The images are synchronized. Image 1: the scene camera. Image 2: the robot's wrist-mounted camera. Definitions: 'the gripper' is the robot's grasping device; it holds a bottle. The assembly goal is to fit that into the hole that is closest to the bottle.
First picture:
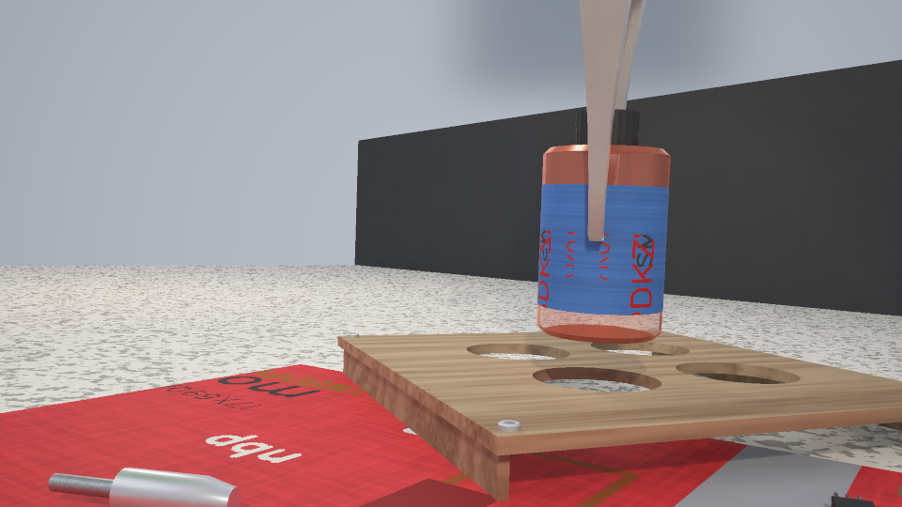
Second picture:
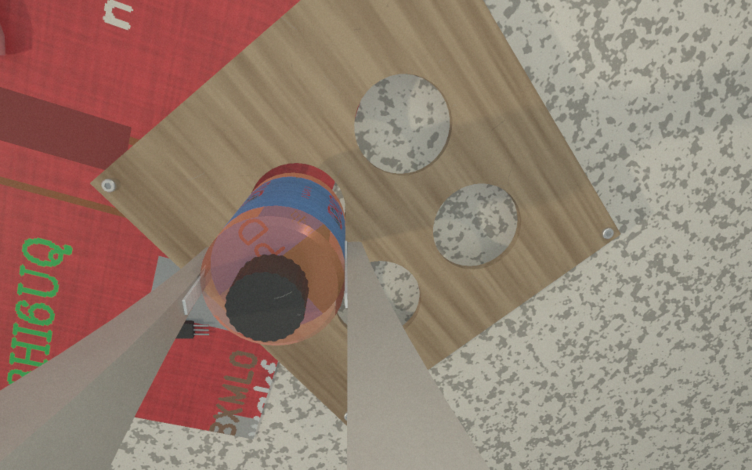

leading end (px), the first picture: [598, 333]
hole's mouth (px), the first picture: [596, 378]
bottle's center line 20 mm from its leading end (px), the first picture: [600, 274]
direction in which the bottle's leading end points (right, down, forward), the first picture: [-0.03, 1.00, 0.06]
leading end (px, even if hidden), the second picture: [295, 220]
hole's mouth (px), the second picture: [297, 210]
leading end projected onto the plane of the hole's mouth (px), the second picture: [297, 210]
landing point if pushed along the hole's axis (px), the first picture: [596, 378]
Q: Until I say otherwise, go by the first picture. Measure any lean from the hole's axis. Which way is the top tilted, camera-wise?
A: Toward the camera.
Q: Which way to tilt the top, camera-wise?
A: Away from the camera.
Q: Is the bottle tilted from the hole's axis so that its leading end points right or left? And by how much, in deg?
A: 0°
